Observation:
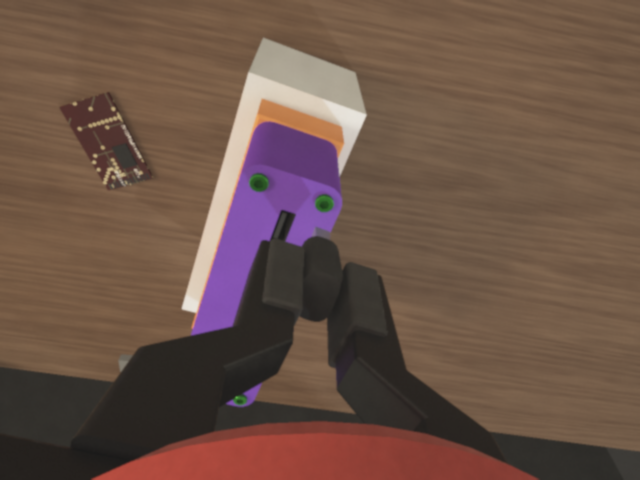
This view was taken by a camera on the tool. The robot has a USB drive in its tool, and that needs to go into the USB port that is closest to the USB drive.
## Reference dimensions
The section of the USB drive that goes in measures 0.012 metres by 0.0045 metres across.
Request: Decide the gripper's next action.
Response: Swing the USB drive's back end 17° away from the camera, pivoting on its tip. Move the USB drive 1.0 cm left and 0.1 cm away from the camera. Then push it straight in.
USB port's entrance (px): (282, 227)
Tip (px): (315, 247)
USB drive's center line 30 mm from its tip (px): (316, 288)
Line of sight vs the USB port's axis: 33°
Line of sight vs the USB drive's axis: 18°
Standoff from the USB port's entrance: 1.1 cm
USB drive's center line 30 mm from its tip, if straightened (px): (315, 320)
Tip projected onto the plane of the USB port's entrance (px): (315, 226)
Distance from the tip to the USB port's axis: 1.0 cm
